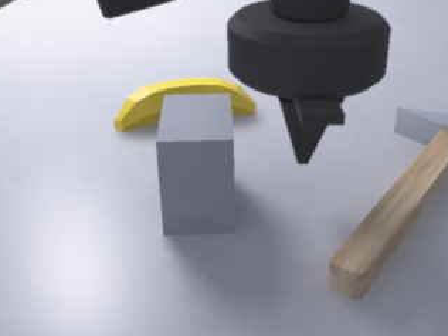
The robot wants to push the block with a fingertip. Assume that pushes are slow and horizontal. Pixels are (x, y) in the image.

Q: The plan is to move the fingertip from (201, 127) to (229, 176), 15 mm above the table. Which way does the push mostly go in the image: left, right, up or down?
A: down

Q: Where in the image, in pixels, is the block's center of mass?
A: (198, 161)

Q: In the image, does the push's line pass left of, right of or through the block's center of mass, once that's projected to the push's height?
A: Right of it

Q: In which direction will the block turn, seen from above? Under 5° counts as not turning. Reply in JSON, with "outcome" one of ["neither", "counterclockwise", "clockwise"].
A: {"outcome": "clockwise"}
